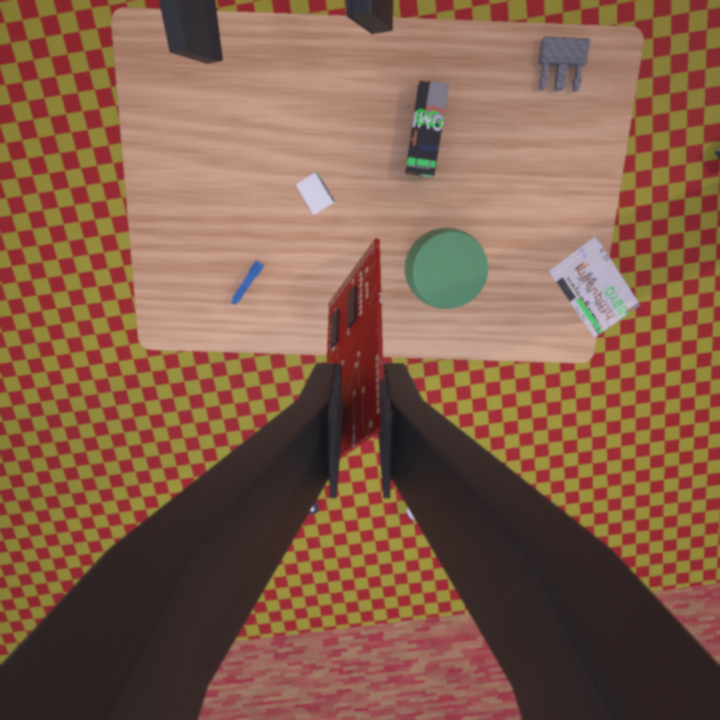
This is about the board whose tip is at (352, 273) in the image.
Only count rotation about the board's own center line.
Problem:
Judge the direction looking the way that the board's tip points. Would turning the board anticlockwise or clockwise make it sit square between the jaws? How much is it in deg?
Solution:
26.2° anticlockwise
